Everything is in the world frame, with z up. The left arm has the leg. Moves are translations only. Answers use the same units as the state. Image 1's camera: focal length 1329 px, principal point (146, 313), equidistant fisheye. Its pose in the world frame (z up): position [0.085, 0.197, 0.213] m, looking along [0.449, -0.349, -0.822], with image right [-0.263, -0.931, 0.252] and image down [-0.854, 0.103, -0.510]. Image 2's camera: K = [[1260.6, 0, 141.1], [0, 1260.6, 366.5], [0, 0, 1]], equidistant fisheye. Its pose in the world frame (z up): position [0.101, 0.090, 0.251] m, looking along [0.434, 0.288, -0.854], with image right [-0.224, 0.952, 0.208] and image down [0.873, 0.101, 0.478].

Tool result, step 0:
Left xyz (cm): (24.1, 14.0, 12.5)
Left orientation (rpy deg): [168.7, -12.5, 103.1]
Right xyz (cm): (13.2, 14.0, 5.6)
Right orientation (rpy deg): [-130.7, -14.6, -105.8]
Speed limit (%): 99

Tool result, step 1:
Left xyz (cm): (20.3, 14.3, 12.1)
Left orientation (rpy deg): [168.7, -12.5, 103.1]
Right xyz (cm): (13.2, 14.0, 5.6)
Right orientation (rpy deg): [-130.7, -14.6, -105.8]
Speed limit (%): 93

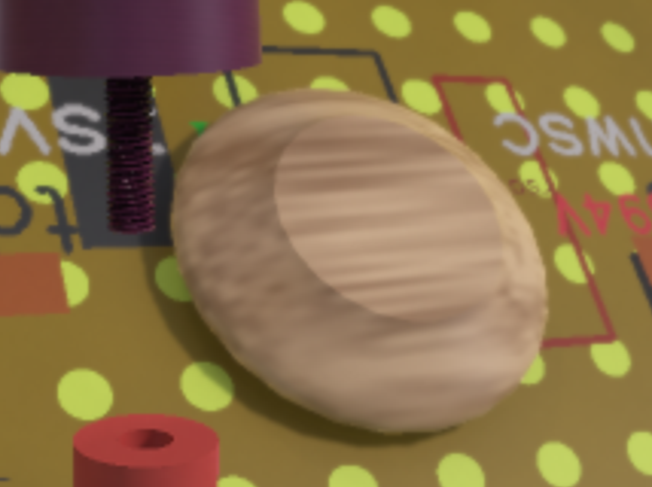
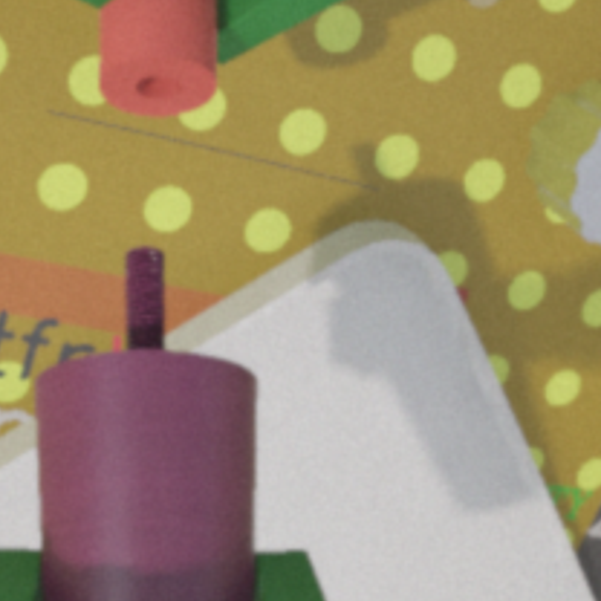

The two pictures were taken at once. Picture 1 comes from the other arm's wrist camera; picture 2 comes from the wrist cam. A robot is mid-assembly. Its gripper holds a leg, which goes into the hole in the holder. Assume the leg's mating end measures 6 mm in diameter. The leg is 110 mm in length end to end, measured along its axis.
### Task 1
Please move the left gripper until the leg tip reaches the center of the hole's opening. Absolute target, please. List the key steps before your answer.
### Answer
Now at (20.3, 14.3, 12.1)
Move by (-2.1, 0.0, -1.4)
x: 20.3 - 2.1 = 18.2
y: 14.3 + 0.0 = 14.3
z: 12.1 - 1.4 = 10.7
So: (18.2, 14.3, 10.7)
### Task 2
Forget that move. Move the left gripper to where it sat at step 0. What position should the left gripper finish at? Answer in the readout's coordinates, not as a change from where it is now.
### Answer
(24.1, 14.0, 12.5)
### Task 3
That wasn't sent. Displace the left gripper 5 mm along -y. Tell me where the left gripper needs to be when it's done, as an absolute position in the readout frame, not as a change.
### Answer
(20.3, 13.8, 12.1)
